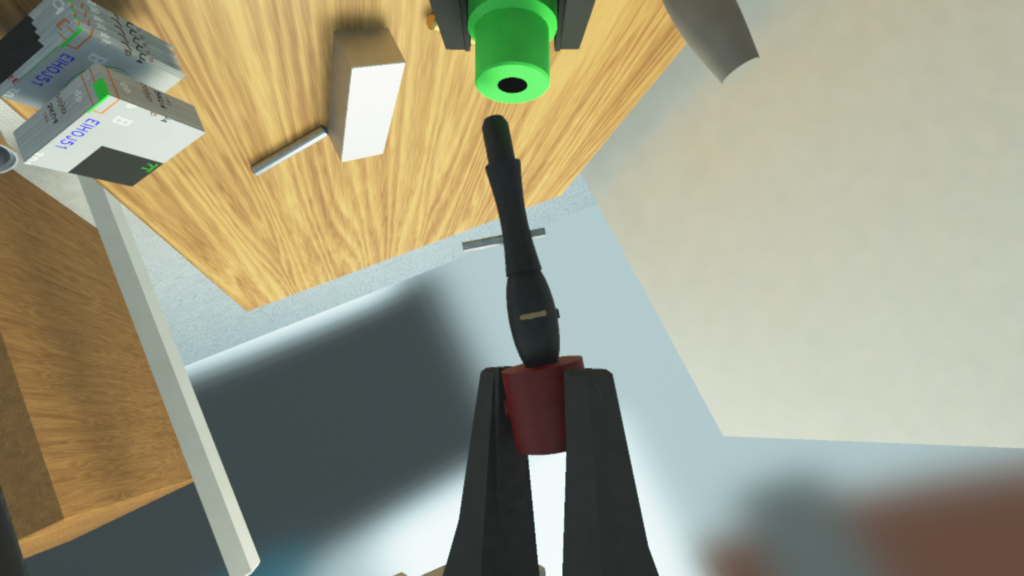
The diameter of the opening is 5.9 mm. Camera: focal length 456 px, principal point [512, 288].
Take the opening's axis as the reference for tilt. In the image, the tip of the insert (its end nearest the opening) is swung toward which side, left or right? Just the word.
left

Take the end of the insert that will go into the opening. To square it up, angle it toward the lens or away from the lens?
Away from the lens

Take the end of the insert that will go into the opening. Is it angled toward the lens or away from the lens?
Toward the lens

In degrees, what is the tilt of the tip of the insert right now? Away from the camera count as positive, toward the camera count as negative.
-2°

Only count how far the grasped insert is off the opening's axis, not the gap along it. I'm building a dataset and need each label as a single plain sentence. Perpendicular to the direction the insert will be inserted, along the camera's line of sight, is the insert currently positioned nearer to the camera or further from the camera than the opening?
It is positioned further from the camera.

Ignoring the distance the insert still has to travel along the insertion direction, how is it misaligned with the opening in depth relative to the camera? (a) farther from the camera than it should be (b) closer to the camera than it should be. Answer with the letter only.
a

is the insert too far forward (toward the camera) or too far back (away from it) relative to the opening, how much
too far back, 2 mm

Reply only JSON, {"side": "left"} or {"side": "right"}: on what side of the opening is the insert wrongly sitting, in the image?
{"side": "left"}
